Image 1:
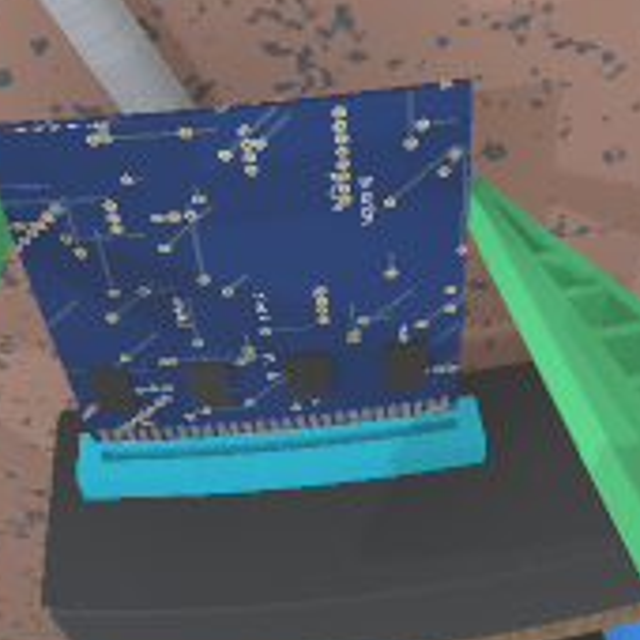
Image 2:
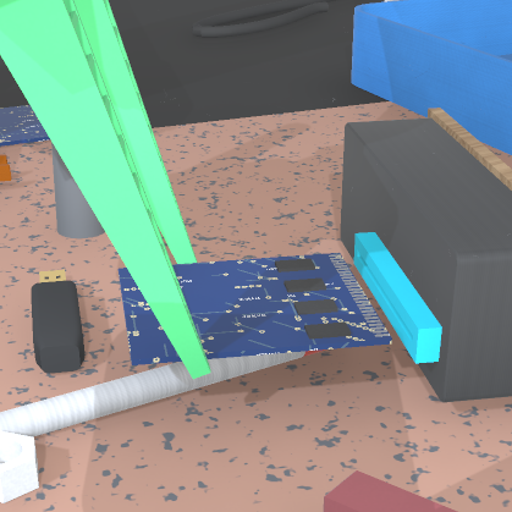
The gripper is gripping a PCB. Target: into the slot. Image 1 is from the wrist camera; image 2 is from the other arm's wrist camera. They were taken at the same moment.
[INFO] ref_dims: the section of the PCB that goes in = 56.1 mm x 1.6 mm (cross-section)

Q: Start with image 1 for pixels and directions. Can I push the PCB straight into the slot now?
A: Yes. It's lined up and straight, so guide it straight in.
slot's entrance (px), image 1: [278, 445]
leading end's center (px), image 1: [274, 428]
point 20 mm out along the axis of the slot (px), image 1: [266, 376]
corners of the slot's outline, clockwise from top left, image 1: [103, 450], [453, 417], [456, 428], [103, 461]
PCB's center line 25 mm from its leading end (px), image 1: [257, 334]
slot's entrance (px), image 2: [382, 292]
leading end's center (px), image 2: [364, 294]
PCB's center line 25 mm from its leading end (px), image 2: [274, 301]
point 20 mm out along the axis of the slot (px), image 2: [311, 298]
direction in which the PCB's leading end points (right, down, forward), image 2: [0.99, -0.09, 0.13]
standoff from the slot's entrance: 0.5 cm
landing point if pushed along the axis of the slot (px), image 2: [383, 293]
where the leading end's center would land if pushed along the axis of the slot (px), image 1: [277, 445]
